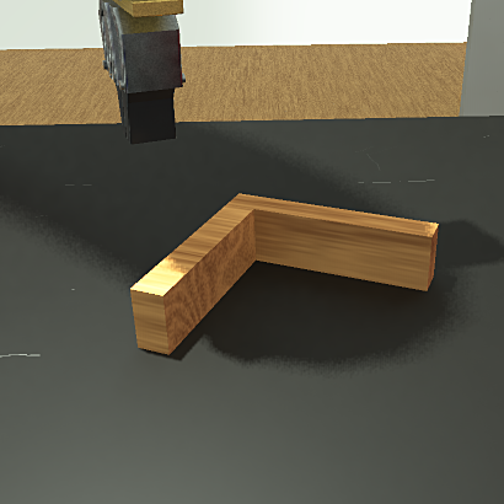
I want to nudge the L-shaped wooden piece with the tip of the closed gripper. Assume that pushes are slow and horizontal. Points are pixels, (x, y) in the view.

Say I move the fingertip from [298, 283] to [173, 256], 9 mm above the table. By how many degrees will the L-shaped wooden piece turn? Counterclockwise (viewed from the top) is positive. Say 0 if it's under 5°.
-11
